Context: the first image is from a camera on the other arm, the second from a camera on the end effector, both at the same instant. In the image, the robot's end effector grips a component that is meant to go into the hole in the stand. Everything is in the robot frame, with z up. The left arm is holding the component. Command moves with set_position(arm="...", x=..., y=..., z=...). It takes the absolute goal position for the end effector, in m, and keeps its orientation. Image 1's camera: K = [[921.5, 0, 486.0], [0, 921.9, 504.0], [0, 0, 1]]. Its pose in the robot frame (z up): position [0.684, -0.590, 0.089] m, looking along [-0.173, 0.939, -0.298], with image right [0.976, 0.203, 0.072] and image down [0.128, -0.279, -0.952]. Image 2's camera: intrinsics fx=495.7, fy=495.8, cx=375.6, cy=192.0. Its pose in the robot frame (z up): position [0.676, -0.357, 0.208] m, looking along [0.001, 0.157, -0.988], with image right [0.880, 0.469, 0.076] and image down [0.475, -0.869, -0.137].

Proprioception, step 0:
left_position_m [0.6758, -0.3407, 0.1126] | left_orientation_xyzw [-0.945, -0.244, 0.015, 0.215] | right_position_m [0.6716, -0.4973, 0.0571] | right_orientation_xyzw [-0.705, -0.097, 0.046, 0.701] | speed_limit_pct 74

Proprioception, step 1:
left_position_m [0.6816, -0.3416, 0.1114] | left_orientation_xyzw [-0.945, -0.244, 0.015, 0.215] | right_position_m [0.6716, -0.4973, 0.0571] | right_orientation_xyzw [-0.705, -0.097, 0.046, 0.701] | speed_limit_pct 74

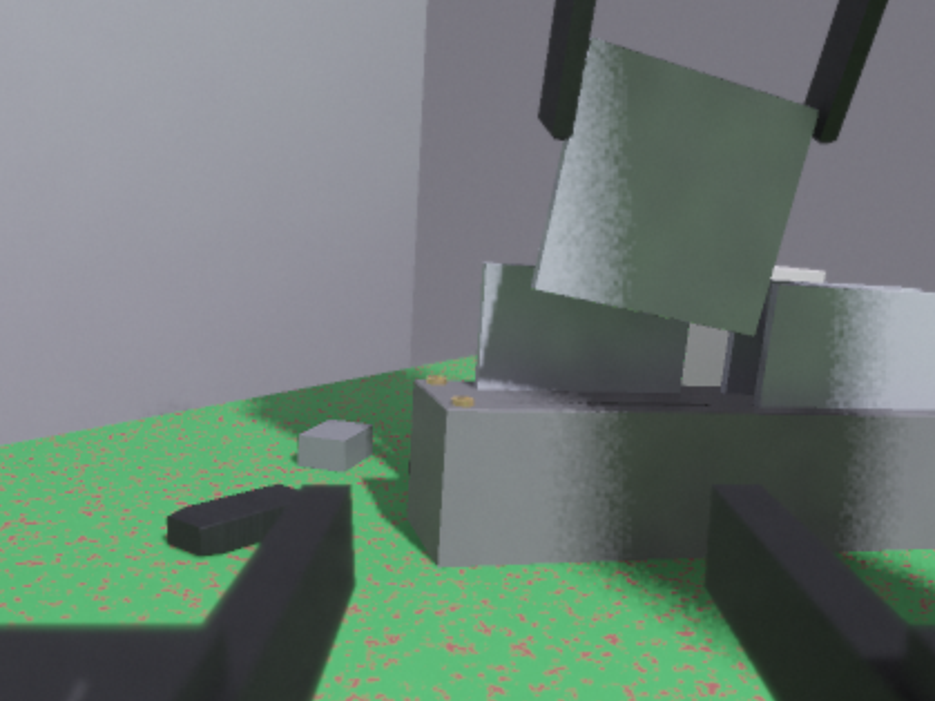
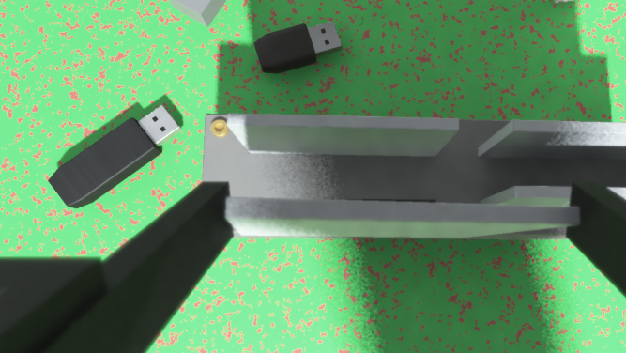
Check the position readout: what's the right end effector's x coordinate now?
0.6716
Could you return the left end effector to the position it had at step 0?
set_position(arm="left", x=0.6758, y=-0.3407, z=0.1126)
